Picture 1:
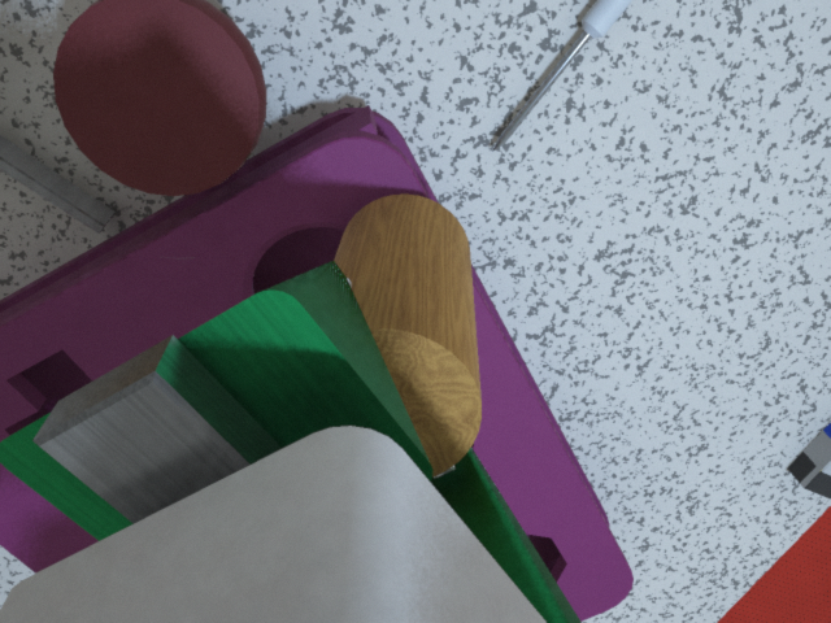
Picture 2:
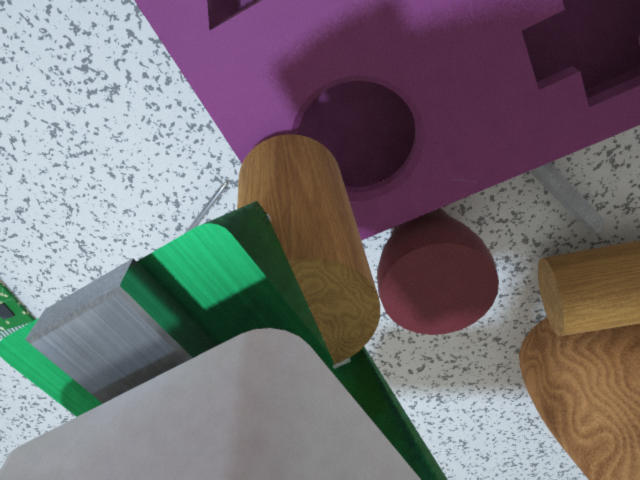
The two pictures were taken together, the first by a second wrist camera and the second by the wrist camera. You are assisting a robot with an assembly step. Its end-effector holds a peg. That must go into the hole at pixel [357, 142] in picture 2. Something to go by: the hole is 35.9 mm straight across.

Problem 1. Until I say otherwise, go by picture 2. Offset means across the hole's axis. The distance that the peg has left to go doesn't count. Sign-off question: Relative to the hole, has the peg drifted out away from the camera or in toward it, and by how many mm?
Out away from the camera, 12 mm

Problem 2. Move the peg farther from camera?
No

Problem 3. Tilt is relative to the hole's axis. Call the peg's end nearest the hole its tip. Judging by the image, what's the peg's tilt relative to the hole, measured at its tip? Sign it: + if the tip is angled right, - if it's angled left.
-7.3°

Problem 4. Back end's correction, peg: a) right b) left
b

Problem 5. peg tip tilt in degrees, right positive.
-7.3

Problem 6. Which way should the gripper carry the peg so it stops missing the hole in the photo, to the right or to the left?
It should carry it to the right.
